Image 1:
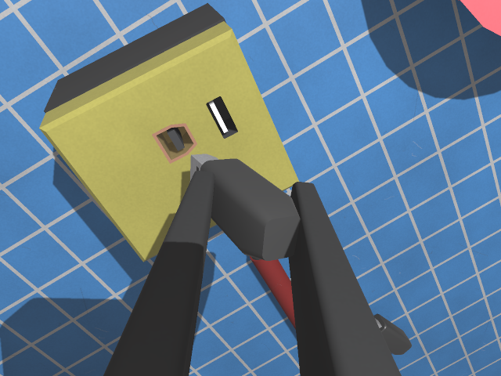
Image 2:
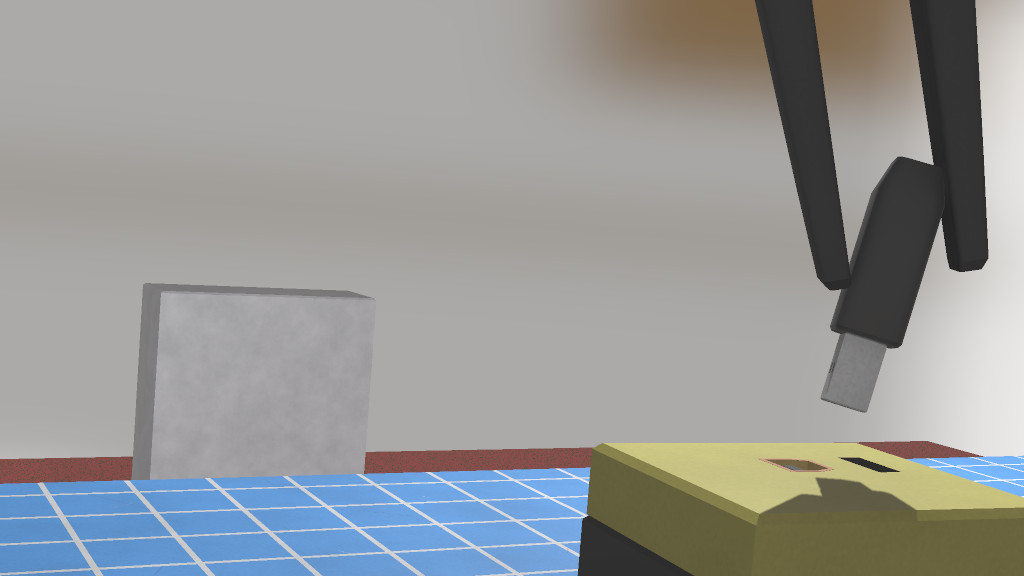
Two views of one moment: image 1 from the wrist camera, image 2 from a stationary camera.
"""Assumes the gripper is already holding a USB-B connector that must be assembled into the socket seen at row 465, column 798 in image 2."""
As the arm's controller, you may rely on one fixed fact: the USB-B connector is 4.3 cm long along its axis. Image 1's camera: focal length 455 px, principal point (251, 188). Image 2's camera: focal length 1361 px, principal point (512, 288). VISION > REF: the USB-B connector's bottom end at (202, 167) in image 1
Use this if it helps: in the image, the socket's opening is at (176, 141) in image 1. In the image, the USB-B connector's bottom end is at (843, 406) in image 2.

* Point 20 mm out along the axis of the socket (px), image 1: (183, 173)
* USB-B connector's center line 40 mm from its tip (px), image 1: (274, 231)
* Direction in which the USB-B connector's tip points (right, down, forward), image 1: [-0.44, -0.36, 0.82]
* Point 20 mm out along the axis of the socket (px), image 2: (809, 350)
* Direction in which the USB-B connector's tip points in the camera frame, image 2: [-0.30, 0.95, -0.03]
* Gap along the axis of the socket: 11.3 mm
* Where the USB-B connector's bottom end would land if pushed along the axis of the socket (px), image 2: (836, 471)
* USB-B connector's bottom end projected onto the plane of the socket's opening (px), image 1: (197, 150)
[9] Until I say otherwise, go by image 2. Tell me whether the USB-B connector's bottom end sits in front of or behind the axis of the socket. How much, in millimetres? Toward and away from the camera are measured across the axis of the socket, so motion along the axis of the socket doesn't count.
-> In front, 2.1 mm
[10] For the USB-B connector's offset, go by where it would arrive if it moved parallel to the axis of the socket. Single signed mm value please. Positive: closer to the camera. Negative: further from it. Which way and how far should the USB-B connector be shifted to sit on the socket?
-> -2.1
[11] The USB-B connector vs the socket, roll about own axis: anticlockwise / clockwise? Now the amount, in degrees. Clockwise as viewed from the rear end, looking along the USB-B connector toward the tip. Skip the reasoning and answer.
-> Clockwise, 30.8°
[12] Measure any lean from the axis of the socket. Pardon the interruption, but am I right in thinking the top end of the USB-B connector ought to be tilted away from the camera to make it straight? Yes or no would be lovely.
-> No
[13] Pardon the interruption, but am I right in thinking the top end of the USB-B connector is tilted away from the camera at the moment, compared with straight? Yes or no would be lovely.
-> Yes
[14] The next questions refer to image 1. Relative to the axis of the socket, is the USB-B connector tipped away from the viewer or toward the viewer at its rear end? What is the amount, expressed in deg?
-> Toward, 3.4°
